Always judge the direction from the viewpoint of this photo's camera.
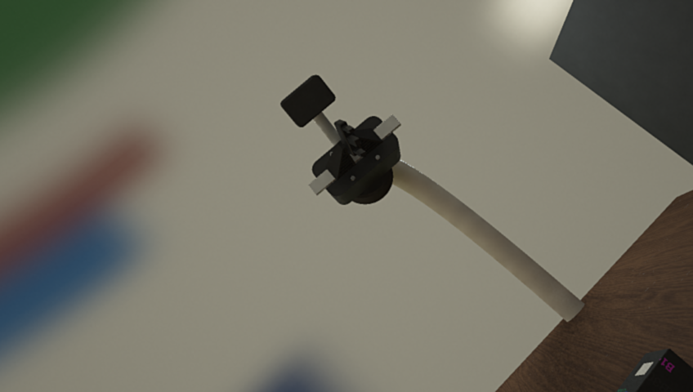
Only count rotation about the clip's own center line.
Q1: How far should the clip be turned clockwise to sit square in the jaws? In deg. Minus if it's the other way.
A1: -12
